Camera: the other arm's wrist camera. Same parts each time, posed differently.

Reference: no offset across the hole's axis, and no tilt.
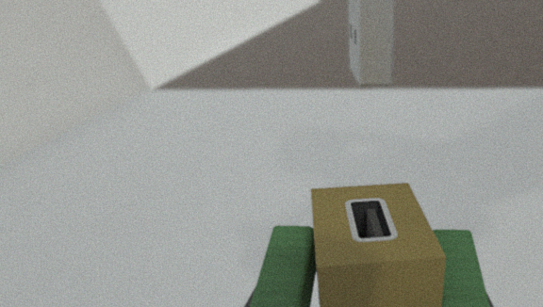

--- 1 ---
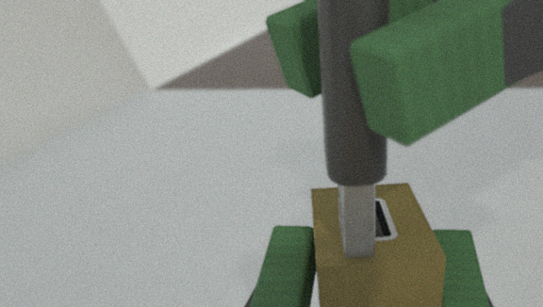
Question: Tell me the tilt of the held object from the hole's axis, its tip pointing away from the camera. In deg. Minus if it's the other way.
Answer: 0
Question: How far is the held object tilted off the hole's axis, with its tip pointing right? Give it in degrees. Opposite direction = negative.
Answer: 0
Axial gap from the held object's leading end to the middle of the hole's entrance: 0.1 mm

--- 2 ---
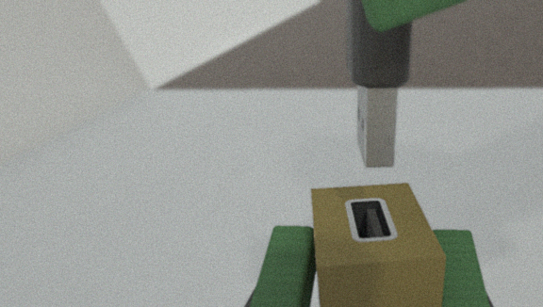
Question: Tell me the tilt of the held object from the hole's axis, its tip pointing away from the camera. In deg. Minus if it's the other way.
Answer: 0
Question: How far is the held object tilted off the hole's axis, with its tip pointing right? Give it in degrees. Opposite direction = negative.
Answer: -1
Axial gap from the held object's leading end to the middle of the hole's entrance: 10.9 mm

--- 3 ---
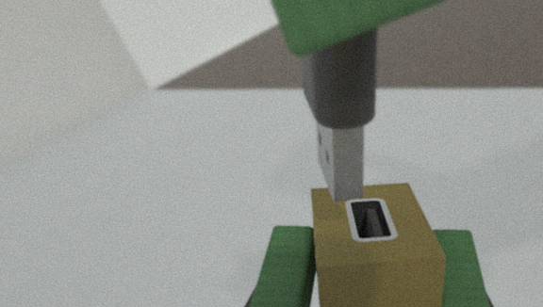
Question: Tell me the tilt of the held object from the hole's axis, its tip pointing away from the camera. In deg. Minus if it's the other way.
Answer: +9
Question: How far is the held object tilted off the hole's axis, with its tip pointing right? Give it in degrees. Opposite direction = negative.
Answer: -1
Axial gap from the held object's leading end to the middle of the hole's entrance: 8.5 mm

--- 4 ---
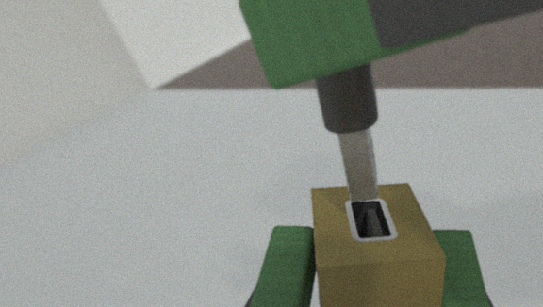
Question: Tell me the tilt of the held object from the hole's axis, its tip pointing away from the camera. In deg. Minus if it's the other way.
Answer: +3
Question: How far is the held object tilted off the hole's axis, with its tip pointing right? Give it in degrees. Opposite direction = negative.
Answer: +9
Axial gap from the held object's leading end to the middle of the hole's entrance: 4.9 mm

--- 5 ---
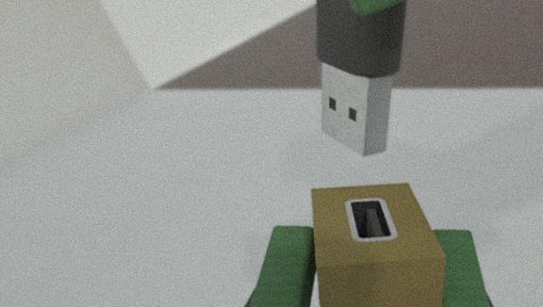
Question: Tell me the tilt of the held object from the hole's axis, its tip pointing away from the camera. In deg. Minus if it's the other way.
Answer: +2
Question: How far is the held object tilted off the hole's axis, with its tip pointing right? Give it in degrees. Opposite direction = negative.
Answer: -4
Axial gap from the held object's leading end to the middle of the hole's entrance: 12.4 mm

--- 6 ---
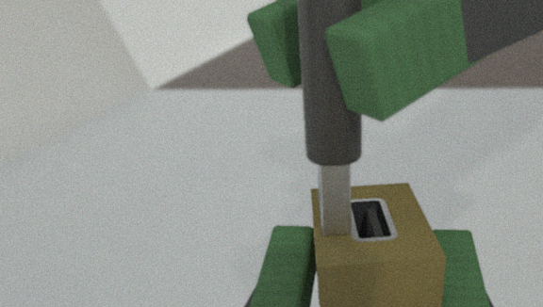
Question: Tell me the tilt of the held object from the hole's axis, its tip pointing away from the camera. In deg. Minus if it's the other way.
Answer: -1
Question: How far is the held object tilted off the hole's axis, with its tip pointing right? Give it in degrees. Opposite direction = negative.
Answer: -1
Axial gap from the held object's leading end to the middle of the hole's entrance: 0.3 mm

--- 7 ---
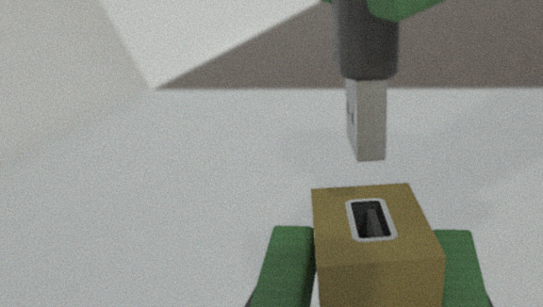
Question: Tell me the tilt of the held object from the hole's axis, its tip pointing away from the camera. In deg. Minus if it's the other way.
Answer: 0
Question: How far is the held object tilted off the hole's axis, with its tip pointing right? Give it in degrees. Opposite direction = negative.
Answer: 0
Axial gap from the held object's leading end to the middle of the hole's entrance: 12.0 mm
